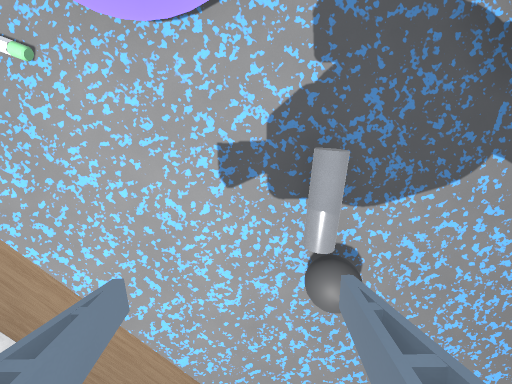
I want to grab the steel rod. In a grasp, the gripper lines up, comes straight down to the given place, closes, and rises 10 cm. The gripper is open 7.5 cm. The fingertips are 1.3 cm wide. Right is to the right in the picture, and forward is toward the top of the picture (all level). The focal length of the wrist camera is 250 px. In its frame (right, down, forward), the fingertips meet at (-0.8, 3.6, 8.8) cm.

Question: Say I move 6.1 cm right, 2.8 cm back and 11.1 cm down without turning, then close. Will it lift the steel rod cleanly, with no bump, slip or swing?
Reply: Yes

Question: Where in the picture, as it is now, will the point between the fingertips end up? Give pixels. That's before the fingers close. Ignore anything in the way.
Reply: (321, 235)

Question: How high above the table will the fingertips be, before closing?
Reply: 0.5 cm

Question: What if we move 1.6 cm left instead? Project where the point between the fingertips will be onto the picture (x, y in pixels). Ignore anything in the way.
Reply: (186, 293)

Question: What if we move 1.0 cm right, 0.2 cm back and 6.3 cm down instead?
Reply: (260, 227)

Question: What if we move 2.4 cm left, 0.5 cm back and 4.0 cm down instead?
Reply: (193, 250)

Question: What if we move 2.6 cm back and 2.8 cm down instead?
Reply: (239, 301)

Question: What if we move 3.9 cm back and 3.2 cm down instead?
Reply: (240, 318)

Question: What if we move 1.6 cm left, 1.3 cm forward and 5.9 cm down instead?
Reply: (214, 205)

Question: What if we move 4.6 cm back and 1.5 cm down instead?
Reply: (238, 359)
